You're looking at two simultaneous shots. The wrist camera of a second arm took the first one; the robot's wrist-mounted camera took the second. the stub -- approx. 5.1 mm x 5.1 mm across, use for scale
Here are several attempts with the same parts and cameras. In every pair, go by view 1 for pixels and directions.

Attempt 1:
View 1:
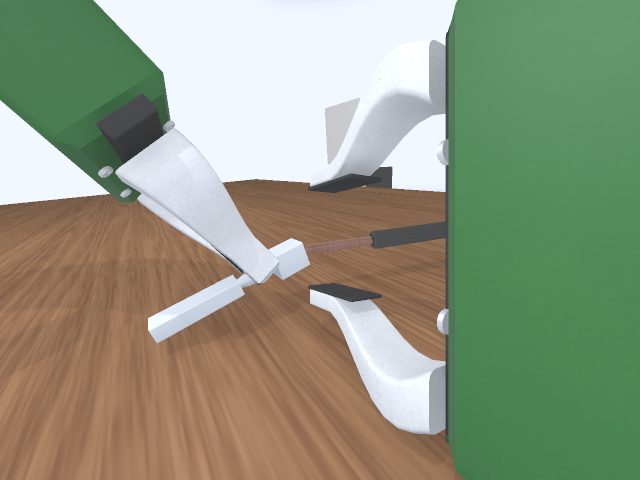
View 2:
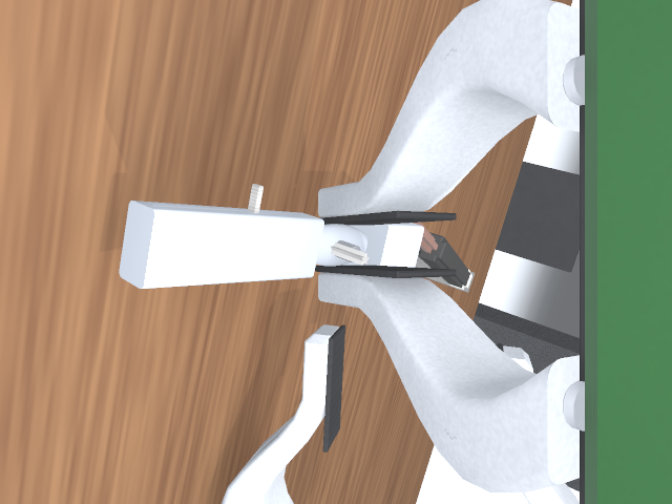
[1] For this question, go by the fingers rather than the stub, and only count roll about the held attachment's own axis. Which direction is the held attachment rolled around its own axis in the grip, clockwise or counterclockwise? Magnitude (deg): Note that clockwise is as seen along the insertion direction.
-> 16 deg clockwise

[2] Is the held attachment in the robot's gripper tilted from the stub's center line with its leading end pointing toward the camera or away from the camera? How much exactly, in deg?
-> 11 deg away

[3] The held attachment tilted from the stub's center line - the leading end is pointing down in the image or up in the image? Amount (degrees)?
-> 19 deg up

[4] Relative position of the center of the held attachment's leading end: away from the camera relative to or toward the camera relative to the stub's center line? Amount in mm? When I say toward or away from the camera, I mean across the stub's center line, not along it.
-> 9.0 mm toward

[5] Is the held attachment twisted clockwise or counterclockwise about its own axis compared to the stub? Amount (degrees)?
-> 1 deg counterclockwise

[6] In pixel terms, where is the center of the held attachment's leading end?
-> [300, 251]

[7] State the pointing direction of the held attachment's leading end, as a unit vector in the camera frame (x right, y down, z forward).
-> [0.81, -0.43, 0.41]

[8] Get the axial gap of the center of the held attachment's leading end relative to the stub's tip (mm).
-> 4.4

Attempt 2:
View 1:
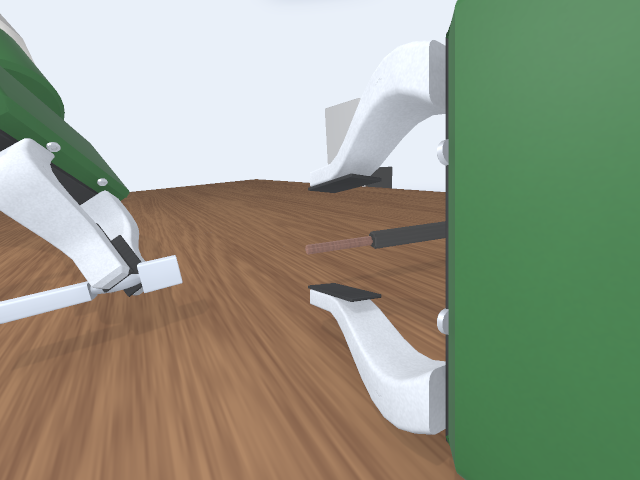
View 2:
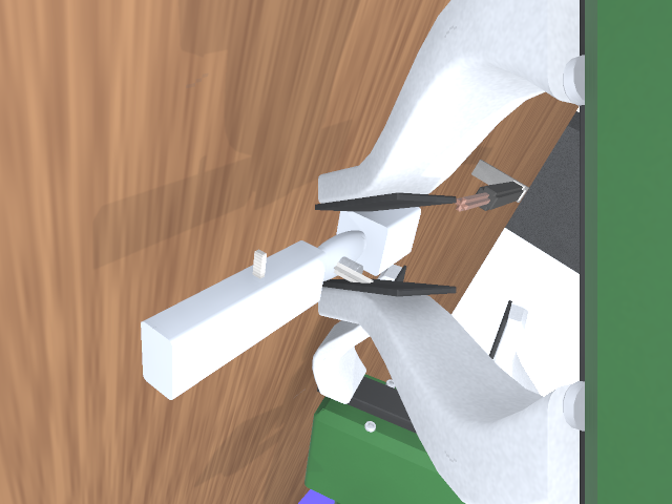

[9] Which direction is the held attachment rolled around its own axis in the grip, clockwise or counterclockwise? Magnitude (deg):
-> 25 deg clockwise

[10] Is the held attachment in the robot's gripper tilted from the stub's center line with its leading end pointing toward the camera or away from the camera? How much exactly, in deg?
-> 14 deg away

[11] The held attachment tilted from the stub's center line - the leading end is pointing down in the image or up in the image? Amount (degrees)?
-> 6 deg up

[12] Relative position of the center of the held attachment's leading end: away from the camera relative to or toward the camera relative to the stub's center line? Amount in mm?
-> 0.0 mm

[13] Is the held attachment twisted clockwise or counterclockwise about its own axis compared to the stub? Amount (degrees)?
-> 11 deg counterclockwise

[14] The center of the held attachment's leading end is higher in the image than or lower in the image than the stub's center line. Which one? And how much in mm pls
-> 0.0 mm

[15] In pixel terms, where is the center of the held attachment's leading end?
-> [179, 268]

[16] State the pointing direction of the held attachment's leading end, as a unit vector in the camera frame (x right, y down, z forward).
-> [0.86, -0.22, 0.46]

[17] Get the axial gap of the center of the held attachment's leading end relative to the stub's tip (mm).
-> 66.4

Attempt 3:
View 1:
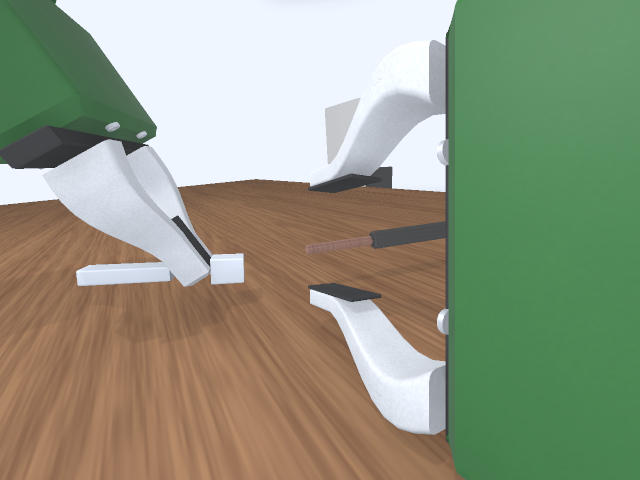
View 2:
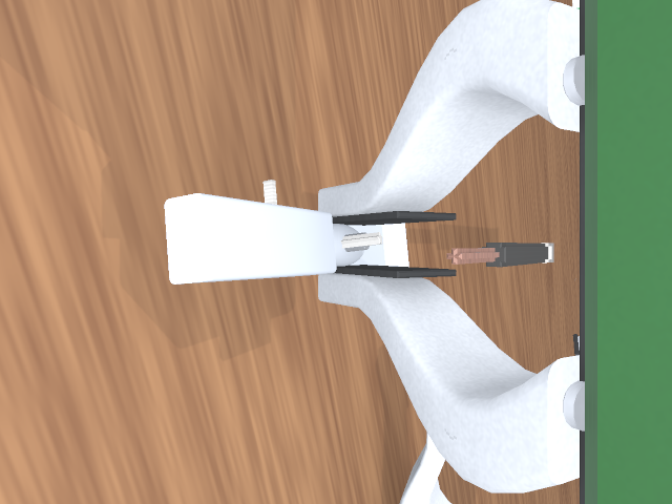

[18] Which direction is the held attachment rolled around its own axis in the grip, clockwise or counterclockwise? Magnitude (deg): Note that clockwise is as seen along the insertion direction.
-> 6 deg counterclockwise

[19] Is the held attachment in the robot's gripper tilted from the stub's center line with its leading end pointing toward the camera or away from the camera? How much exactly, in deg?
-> 1 deg away

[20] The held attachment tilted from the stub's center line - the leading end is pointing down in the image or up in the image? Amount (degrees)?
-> 6 deg down

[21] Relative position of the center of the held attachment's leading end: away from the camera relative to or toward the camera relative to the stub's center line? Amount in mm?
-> 4.9 mm away

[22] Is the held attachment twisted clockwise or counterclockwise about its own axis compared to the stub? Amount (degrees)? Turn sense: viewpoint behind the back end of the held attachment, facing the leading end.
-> 6 deg counterclockwise

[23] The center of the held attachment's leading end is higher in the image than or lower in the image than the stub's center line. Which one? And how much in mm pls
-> 4.6 mm lower

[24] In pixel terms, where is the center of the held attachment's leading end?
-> [243, 267]

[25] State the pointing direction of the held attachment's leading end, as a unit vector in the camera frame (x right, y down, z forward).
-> [0.97, -0.02, 0.25]

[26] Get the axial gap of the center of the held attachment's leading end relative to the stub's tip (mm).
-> 34.9

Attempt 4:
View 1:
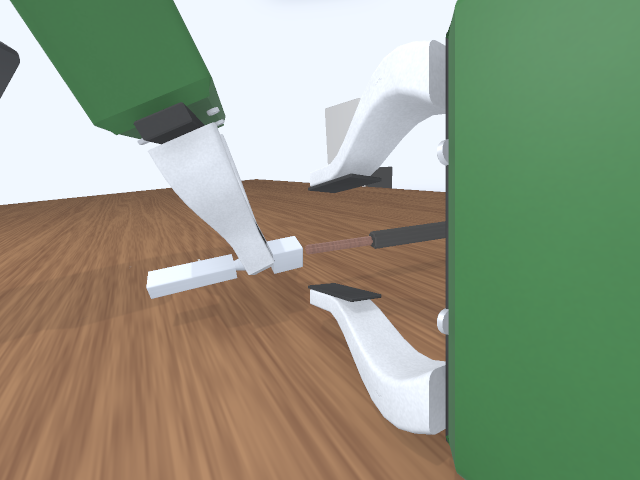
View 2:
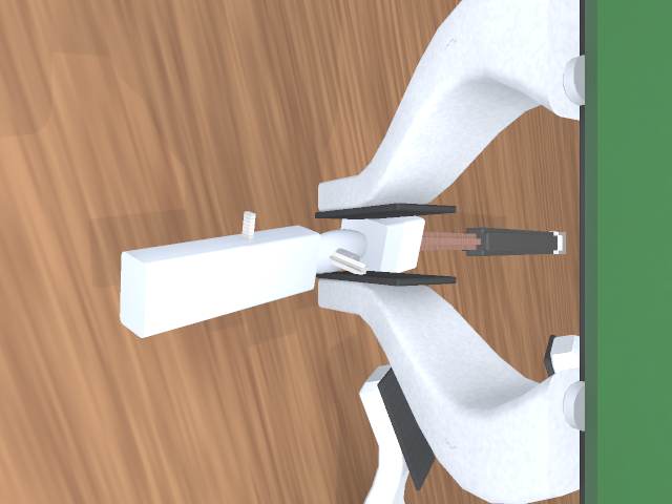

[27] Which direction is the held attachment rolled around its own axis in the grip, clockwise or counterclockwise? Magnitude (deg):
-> 18 deg clockwise

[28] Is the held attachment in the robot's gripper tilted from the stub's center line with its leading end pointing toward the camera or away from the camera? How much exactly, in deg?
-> 7 deg away

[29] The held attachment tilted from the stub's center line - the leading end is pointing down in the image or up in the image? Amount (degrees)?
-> 4 deg up

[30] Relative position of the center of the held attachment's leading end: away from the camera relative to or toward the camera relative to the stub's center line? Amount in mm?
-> 1.1 mm away

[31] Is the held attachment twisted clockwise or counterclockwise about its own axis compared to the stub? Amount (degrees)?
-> 18 deg clockwise

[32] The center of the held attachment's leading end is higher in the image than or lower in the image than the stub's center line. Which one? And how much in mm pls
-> 0.1 mm lower

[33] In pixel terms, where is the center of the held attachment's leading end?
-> [298, 251]

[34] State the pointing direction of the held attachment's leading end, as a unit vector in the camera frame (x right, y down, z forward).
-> [0.92, -0.20, 0.35]

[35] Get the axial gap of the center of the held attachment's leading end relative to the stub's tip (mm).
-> 3.8

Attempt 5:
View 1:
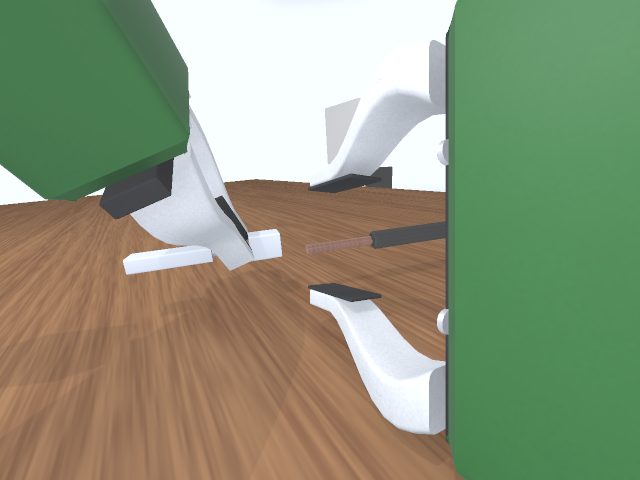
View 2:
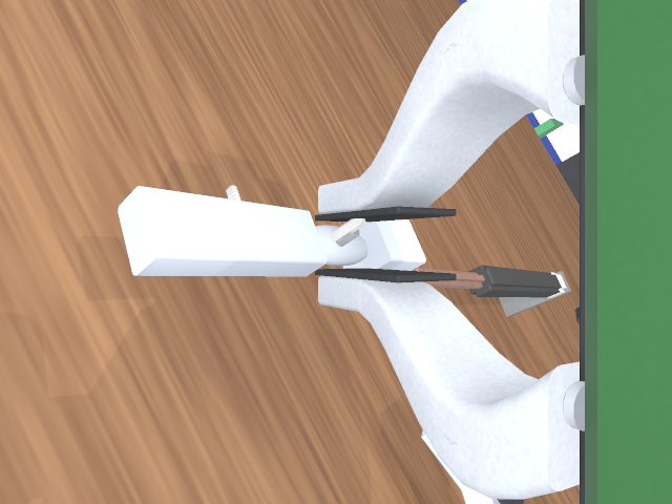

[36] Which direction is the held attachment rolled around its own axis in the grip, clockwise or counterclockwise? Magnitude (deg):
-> 28 deg counterclockwise

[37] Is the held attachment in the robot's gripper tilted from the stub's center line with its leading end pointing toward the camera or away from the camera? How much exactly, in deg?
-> 2 deg away

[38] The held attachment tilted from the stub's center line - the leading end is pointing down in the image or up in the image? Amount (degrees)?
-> 1 deg up

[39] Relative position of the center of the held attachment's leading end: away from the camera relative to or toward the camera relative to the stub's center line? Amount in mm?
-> 3.2 mm away

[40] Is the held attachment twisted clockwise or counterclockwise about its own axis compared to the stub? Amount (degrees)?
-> 2 deg counterclockwise

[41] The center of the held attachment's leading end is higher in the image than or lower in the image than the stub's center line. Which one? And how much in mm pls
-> 6.4 mm higher

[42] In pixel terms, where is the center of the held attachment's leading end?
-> [279, 242]

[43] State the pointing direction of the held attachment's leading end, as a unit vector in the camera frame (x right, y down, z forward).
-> [0.95, -0.14, 0.26]

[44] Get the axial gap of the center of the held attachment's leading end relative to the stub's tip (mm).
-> 13.8
